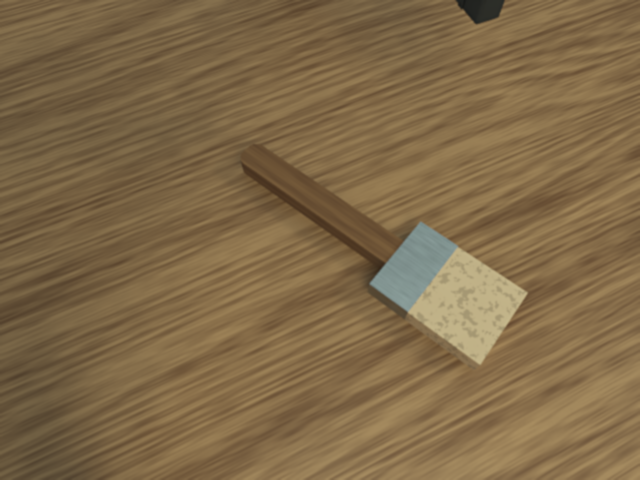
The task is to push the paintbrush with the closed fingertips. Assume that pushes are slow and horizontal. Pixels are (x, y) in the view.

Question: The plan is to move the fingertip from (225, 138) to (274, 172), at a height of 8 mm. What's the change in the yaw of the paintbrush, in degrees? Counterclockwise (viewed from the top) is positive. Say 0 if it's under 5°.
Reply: 0
